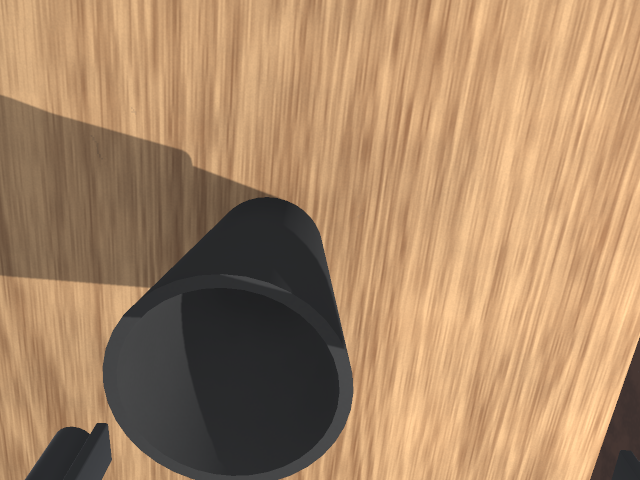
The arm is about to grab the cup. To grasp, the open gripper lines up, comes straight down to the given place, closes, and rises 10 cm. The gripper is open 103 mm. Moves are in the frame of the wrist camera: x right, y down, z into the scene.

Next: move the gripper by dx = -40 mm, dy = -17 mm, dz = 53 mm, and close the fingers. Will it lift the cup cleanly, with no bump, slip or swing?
Yes.
